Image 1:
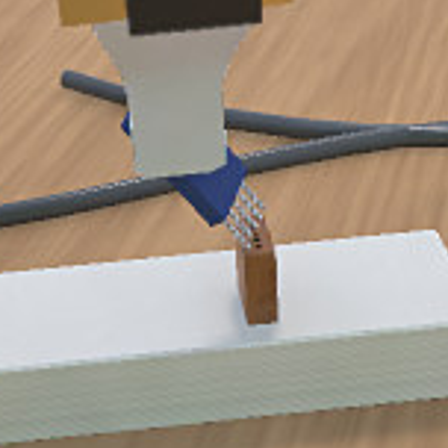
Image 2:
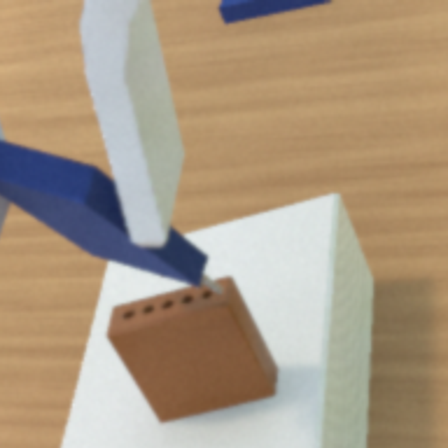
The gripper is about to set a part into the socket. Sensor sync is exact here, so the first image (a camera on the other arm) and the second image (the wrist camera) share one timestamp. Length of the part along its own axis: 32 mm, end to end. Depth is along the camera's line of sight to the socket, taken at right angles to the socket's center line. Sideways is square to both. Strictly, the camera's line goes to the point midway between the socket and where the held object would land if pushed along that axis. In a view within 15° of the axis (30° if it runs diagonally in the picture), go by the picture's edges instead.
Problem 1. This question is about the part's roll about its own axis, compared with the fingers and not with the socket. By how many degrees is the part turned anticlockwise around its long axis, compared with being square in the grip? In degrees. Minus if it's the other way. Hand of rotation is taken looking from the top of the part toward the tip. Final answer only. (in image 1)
-21

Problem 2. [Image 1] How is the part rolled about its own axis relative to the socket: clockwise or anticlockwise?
clockwise

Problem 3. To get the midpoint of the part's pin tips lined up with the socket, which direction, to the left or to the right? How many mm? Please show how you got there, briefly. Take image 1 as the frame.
Tip at (256, 227), socket at (254, 233)
Gap along the axis ≈ 2.7 mm
Pushed straight in, it lands at (256, 241)
Its miss has a component of 2.1 px to the right
Scale that way ≈ 5.55 px/mm
Offset = 2.1 / 5.55 = 0.4 mm
Answer: left, 0.4 mm

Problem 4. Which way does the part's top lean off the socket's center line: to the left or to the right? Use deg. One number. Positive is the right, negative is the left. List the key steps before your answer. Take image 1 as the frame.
Tip at (256, 227)
10 mm back along its center line: (221, 188)
If it were straight, that would be at (253, 176)
The difference has a component of 32.6 px to the left
At about 5.72 px/mm, that's 32.6 / 5.72 = 5.7 mm
Its top leans asin(5.7 / 10) = 35° that way, so its tip points to the right
Answer: -35

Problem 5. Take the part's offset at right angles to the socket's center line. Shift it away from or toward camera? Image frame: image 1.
Away

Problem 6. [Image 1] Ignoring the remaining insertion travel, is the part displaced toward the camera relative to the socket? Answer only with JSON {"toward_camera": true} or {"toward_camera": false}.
{"toward_camera": true}
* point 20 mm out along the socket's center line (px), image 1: (249, 131)
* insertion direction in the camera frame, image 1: [0.07, 0.86, 0.50]
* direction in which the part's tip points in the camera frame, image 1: [0.63, 0.66, 0.42]
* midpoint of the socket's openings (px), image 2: (167, 303)
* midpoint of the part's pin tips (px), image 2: (181, 278)
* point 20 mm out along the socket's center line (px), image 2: (82, 153)
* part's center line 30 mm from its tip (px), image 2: (38, 176)
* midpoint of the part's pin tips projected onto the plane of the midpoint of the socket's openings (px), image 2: (191, 297)

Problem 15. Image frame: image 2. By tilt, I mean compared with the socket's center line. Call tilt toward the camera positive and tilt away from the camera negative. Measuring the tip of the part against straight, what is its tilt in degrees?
-32°
